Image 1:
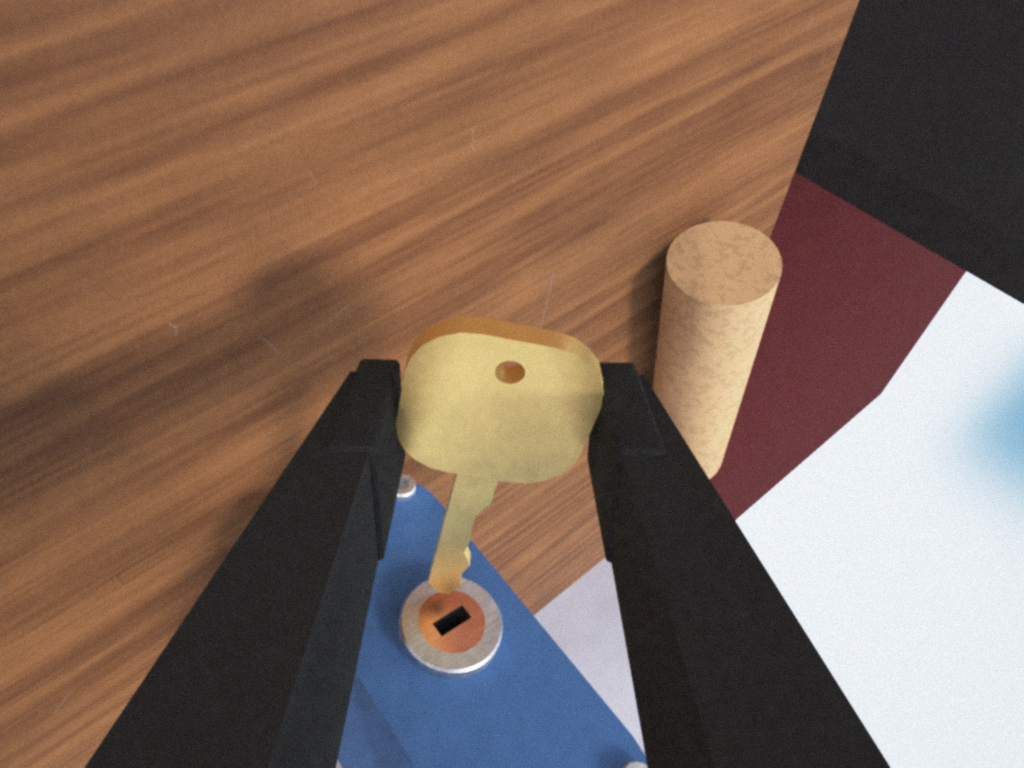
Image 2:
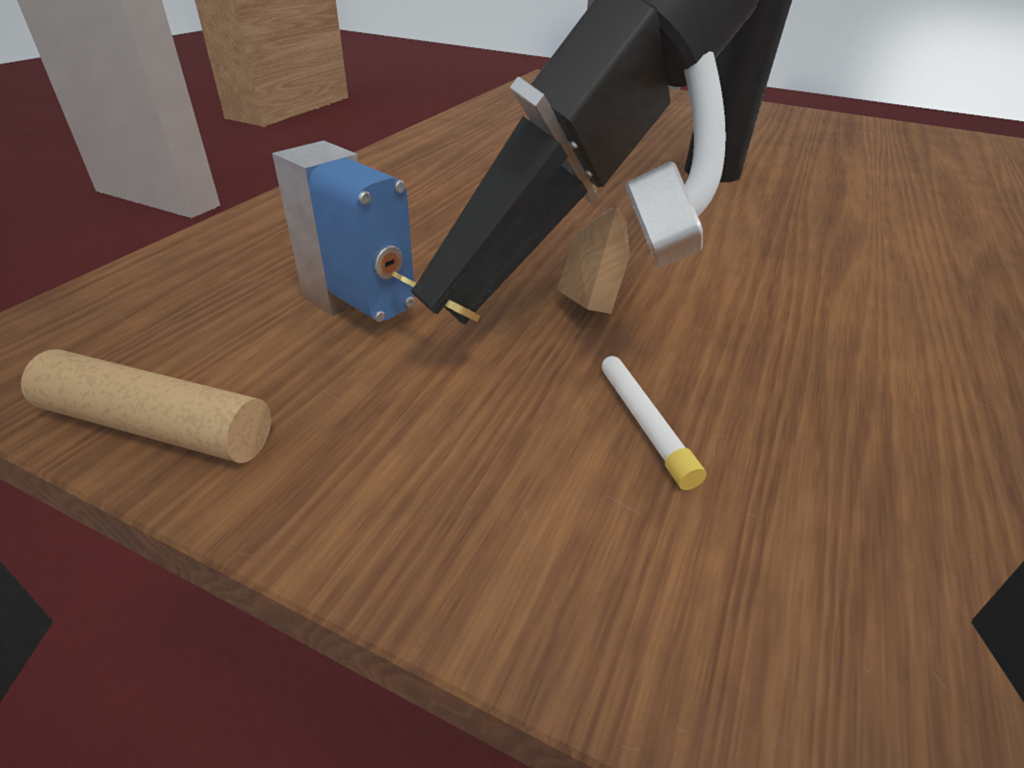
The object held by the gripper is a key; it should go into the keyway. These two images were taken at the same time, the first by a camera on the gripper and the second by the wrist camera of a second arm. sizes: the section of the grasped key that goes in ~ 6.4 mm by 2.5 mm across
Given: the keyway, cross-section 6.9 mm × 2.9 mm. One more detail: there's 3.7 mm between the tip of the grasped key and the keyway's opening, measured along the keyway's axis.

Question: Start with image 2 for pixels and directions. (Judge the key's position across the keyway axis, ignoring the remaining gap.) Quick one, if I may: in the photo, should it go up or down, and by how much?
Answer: Up, 4.2 mm
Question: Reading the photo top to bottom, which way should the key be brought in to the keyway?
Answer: Toward the top
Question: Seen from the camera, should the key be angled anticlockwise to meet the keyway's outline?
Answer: Yes
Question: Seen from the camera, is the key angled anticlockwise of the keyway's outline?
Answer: No
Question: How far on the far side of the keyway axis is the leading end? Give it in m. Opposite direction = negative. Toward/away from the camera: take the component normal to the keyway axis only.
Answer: +0.0025
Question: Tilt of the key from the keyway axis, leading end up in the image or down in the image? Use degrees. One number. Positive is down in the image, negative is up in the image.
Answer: 0
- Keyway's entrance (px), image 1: x=452, y=620
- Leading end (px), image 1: x=444, y=587
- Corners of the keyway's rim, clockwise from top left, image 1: x=432, y=623, x=462, y=605, x=471, y=617, x=441, y=636
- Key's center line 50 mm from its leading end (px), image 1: x=501, y=392
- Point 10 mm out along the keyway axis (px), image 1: x=461, y=591
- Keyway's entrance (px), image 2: x=389, y=263
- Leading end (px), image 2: x=393, y=273
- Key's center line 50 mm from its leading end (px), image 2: x=455, y=307
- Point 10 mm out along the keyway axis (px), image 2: x=401, y=269
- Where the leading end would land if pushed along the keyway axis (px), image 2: x=389, y=271
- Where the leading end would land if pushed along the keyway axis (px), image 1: x=440, y=598
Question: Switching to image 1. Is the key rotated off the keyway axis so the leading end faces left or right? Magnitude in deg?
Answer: 0 degrees
